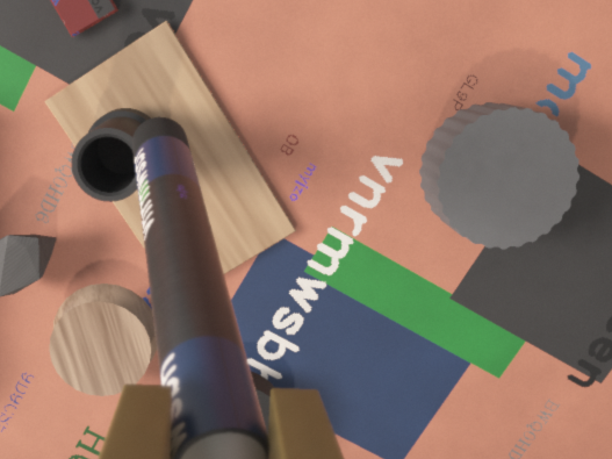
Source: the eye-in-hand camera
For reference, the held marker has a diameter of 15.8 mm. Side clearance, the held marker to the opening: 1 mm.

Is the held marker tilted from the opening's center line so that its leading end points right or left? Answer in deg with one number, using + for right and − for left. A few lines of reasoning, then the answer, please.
Leading end at (159, 141)
50 mm back along its center line: (176, 227)
If it were straight, that would be at (145, 168)
The difference has a component of 29.0 px right
At about 4.35 px/mm, that's 29.0 / 4.35 = 6.7 mm
Its rear end leans asin(6.7 / 50) = 8° that way, so its leading end points left
Final answer: -8

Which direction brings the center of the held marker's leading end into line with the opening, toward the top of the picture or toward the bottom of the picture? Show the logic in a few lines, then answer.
Leading end at (159, 141), opening at (108, 165)
Gap along the axis ≈ 19.6 mm
Pushed straight in, it lands at (163, 134)
Its miss has a component of 31.0 px toward the top of the picture
Scale that way ≈ 3.2 px/mm
Offset = 31.0 / 3.2 = 9.7 mm
Final answer: down

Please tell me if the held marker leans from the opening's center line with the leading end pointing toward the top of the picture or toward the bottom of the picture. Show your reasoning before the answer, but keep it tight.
Leading end at (159, 141)
50 mm back along its center line: (176, 227)
If it were straight, that would be at (145, 168)
The difference has a component of 61.1 px toward the bottom of the picture
At about 4.28 px/mm, that's 61.1 / 4.28 = 14.3 mm
Its rear end leans asin(14.3 / 50) = 17° that way, so its leading end points toward the top of the picture
Final answer: up

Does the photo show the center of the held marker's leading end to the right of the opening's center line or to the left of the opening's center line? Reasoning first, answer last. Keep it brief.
Leading end at (159, 141), opening at (108, 165)
Gap along the axis ≈ 19.6 mm
Pushed straight in, it lands at (163, 134)
Its miss has a component of 56.4 px right
Scale that way ≈ 3.19 px/mm
Offset = 56.4 / 3.19 = 17.7 mm
Final answer: right

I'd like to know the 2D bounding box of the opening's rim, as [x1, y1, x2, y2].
[80, 137, 136, 193]

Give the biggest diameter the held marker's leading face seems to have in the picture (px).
48 px

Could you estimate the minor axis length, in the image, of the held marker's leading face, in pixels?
44 px

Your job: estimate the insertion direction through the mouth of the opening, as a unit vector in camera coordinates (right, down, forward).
[-0.02, -0.28, 0.96]

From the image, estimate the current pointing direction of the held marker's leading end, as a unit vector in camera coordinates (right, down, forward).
[-0.15, -0.54, 0.83]

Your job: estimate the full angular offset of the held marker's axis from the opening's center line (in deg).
18°
